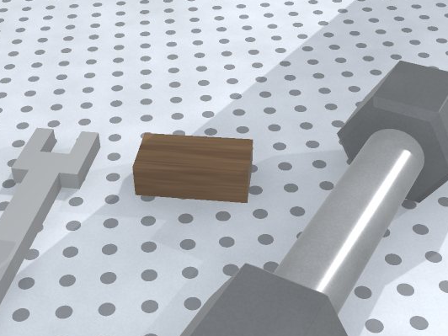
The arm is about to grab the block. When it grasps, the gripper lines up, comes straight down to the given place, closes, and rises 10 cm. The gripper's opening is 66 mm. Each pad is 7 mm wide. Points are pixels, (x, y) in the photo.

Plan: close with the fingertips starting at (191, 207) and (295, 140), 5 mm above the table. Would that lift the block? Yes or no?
No
